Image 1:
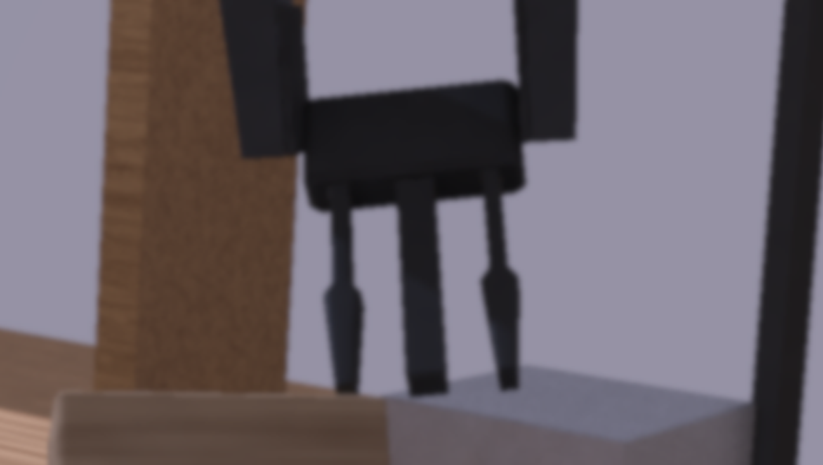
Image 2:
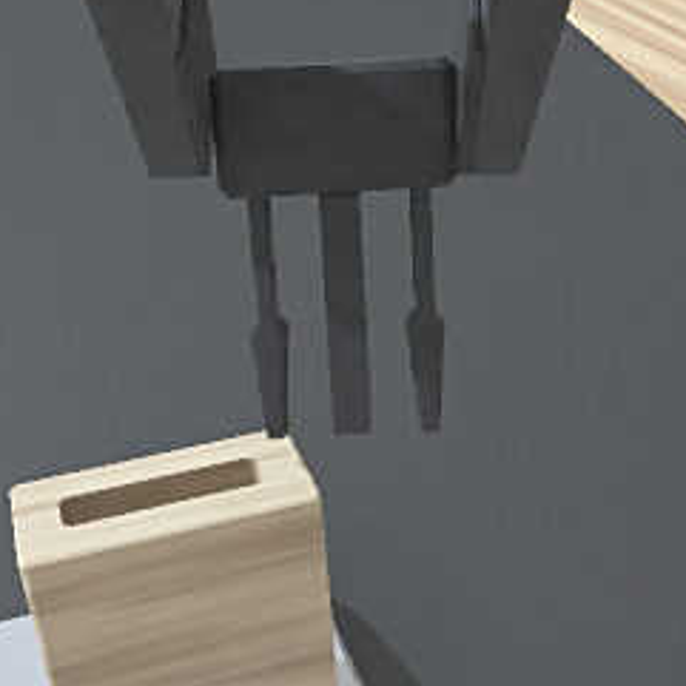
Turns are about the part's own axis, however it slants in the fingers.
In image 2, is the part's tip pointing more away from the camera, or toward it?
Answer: Away
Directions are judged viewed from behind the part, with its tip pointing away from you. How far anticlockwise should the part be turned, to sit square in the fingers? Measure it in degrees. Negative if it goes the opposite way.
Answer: 0
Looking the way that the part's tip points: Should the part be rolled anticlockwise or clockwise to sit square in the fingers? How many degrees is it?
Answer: 0 degrees
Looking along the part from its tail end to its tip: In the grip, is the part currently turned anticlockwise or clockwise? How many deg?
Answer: 0 degrees
